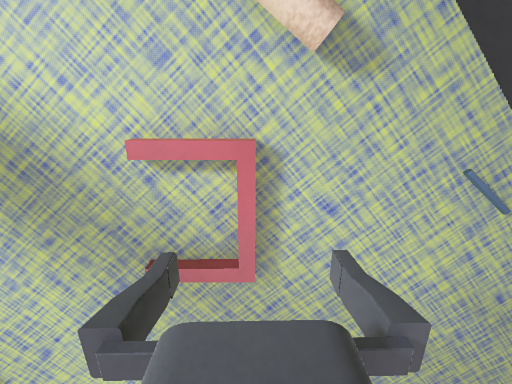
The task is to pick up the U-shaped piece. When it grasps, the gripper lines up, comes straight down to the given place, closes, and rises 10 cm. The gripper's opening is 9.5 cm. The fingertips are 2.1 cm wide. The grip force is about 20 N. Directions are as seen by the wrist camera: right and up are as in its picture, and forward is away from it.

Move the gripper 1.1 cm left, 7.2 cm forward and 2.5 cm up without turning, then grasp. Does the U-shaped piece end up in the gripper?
Yes.

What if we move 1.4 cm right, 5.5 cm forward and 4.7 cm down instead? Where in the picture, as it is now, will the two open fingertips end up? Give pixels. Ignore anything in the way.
(215, 303) and (328, 302)

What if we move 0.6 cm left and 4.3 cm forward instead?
(187, 250) and (307, 249)
